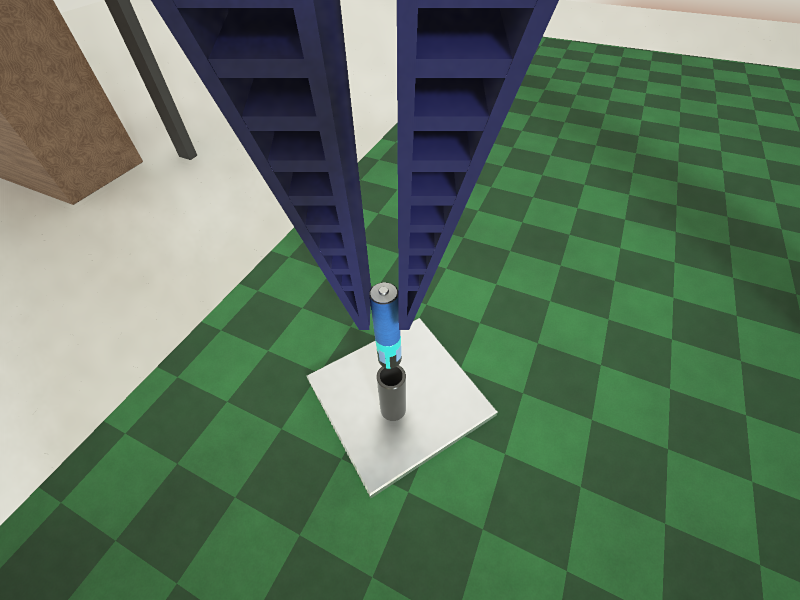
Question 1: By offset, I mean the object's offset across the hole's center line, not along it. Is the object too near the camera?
Yes
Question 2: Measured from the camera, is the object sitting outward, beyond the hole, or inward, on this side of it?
Inward
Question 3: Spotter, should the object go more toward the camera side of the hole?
No
